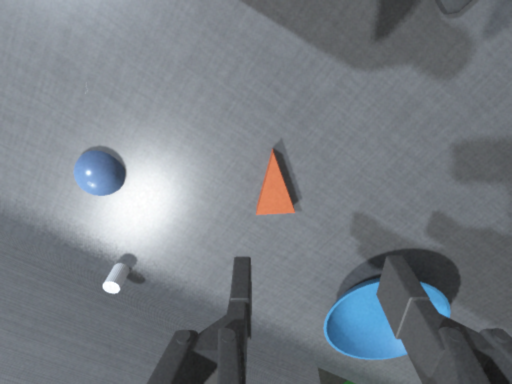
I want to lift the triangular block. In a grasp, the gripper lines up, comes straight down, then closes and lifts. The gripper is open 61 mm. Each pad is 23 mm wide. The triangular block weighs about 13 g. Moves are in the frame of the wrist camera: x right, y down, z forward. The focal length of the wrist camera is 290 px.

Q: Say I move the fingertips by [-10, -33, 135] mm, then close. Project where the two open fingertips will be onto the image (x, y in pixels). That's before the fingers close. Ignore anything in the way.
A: [242, 199] and [307, 199]

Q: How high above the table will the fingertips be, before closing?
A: 8 mm

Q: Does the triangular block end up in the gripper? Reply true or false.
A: true
